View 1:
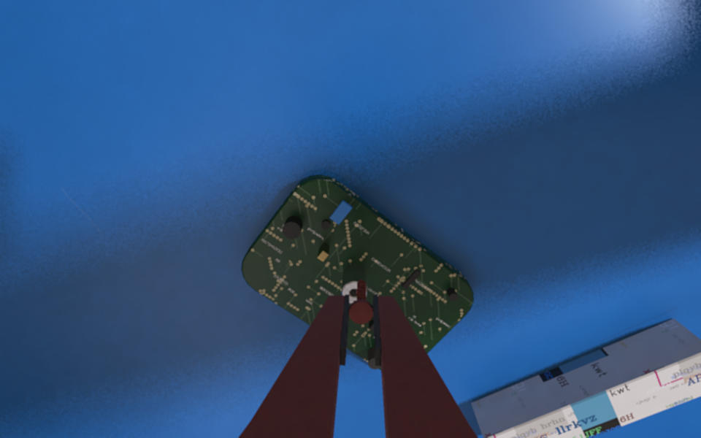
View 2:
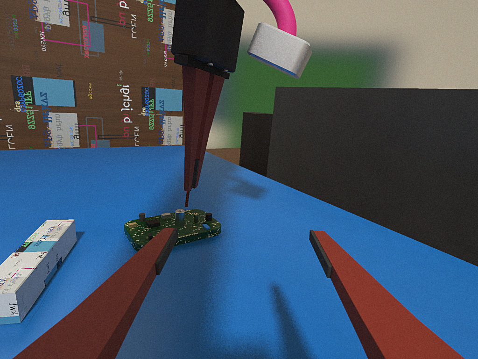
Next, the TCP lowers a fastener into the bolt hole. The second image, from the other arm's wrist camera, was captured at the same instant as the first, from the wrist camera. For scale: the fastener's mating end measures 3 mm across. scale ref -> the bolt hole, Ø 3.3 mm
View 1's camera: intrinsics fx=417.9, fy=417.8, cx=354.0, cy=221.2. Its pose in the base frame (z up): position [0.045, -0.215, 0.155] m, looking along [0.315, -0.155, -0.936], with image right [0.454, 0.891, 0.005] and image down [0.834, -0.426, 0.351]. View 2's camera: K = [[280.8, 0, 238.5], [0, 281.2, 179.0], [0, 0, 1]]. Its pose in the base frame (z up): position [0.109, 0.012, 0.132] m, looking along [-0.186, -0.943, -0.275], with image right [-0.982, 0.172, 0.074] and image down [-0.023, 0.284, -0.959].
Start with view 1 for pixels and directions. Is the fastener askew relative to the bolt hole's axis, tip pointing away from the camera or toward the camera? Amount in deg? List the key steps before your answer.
If it were straight, the fastener would be seen about 29° from end-on
It's seen about 24° from end-on
Its back end leans 29 - 24 = 5° toward the camera, so its tip points away from the camera
So: 5 degrees away
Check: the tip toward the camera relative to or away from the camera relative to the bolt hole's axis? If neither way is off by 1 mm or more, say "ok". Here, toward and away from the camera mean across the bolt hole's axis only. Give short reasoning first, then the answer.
View 1: tip at [361, 283], bolt hole at [354, 293]
View 2: tip at [186, 206], bolt hole at [180, 210]
Let g be the gap along the axis, d the offset away from view 1's camera, and s the offset to the right in view 1
s ≈ 2.6 mm
In view 1 it looks -3.3 mm out along the axis: 0.5 g + 0.86 d - 0.01 s = -3.3
In view 2 it looks 4.1 mm out along the axis: 0.92 g + 0.17 d - 0.35 s = 4.1
Solving: g = 6.9 mm, d = -7.8 mm
So: toward
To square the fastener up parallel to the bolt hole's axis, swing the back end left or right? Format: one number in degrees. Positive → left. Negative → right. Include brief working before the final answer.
Tip at [361, 283]
20 mm back along its center line: [361, 311]
If it were straight, that would be at [362, 316]
The difference has a component of 1.6 px left
At about 3.41 px/mm, that's 1.6 / 3.41 = 0.5 mm
Its back end leans asin(0.5 / 20) = 1° that way, so its tip points right
So: -1
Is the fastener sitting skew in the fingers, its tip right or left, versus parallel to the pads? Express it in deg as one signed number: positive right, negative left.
0
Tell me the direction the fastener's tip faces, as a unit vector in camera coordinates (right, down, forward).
[0.02, -0.26, 0.96]
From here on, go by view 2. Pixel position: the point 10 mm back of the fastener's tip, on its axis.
[187, 196]
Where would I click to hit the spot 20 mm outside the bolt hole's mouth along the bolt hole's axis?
[180, 191]
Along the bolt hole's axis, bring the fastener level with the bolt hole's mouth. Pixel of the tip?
[186, 213]
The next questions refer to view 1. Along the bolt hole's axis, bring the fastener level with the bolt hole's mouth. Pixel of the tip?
[361, 274]
